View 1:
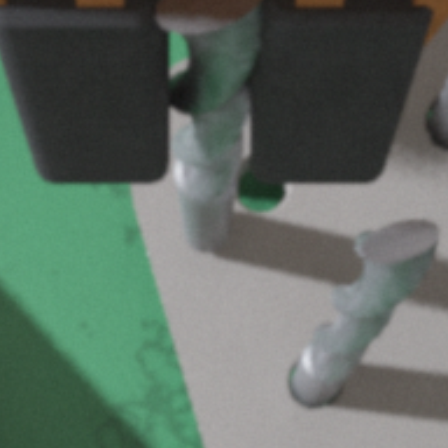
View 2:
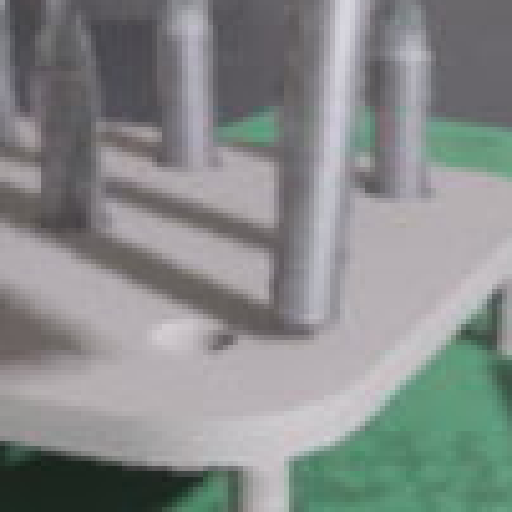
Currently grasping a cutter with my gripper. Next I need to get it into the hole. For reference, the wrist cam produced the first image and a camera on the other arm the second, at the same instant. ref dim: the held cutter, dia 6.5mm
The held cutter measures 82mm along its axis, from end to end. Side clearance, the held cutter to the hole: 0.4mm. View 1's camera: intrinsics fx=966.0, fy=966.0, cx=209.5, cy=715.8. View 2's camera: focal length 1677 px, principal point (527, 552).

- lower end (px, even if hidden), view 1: (206, 227)
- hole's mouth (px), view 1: (262, 183)
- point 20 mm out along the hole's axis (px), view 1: (271, 117)
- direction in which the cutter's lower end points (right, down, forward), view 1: [-0.01, -0.32, 0.95]
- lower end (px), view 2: (302, 322)
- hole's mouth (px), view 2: (192, 337)
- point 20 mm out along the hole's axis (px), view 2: (184, 114)
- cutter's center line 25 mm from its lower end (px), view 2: (330, 36)
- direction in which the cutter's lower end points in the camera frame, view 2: [-0.14, 0.94, 0.33]
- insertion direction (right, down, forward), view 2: [-0.05, 0.89, 0.46]
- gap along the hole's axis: 0.0016 m
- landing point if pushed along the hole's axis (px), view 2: (302, 339)
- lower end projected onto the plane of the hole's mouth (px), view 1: (206, 231)
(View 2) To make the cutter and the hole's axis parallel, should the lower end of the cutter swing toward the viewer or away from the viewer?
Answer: away
